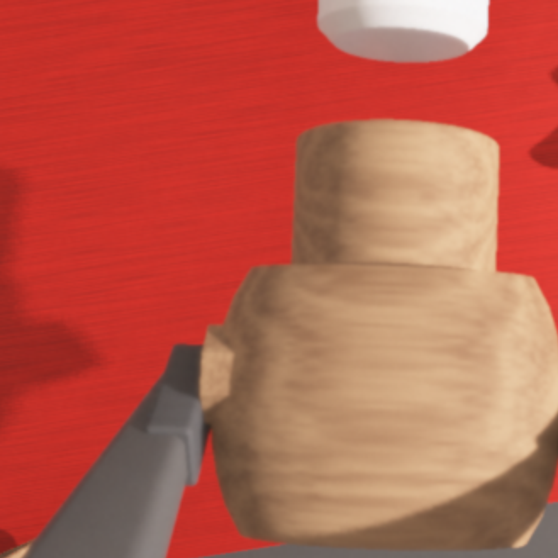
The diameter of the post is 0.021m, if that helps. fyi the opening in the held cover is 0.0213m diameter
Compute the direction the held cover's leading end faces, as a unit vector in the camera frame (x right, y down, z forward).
[0.04, -1.00, 0.06]
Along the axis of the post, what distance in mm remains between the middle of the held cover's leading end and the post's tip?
12.0 mm
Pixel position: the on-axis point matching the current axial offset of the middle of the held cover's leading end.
(398, 141)
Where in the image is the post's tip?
(401, 45)
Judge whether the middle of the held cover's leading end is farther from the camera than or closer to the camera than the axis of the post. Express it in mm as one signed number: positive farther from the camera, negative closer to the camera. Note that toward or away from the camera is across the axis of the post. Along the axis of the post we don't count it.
2.3
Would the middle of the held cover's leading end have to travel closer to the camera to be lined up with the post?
Yes
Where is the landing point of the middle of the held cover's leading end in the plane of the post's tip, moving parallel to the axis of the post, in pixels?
(401, 50)
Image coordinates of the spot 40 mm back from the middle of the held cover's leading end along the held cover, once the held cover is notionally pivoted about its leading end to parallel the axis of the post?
(386, 459)
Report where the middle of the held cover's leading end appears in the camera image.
(397, 144)
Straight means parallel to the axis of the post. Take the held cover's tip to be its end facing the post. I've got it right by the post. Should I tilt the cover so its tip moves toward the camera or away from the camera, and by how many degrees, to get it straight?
Tip toward the camera, 3°
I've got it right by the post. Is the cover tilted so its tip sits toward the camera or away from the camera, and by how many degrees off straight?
Tip away from the camera, 3°
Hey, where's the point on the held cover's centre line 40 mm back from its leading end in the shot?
(386, 461)
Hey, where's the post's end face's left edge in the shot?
(333, 42)
